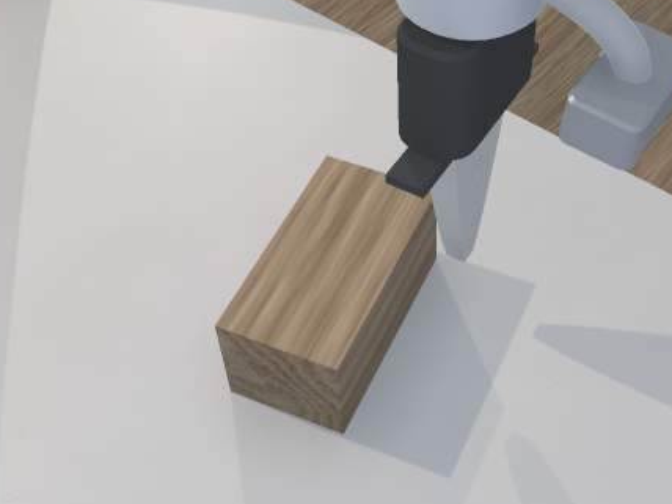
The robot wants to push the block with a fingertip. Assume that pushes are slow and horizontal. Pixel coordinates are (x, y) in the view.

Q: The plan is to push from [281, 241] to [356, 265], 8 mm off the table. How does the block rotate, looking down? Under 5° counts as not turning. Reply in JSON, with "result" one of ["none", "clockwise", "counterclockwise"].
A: {"result": "clockwise"}
